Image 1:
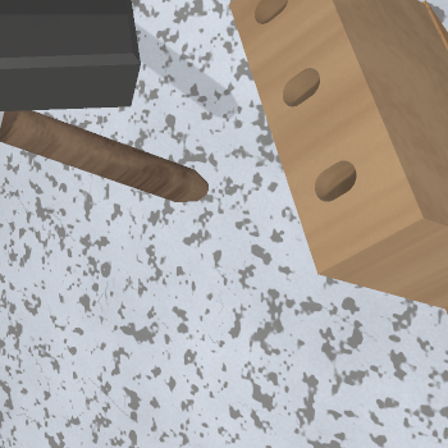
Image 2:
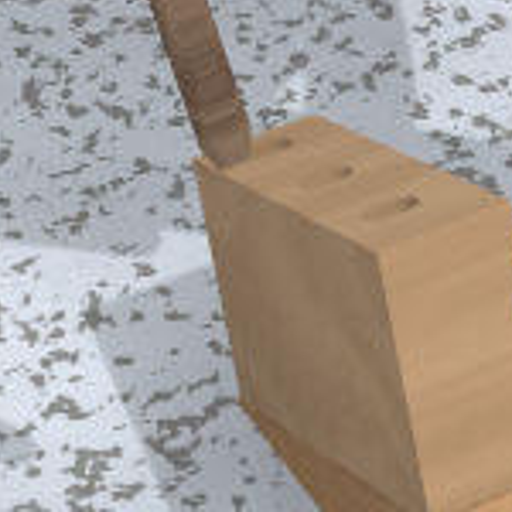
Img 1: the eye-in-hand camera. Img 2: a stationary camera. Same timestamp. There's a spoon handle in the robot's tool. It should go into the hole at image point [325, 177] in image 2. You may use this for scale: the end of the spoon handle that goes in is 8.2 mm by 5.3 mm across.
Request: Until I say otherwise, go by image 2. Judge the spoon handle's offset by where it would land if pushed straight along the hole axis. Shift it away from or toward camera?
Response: Away
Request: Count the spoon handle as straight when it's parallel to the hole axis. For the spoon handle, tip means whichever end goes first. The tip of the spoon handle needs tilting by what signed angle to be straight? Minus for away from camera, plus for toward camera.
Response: -5°
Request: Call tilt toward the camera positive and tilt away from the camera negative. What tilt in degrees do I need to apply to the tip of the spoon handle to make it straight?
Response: -5°
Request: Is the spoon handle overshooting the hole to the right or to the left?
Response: left
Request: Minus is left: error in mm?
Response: -13.0 mm
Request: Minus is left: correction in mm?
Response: 13.0 mm
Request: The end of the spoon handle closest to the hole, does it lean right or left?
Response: It leans right.
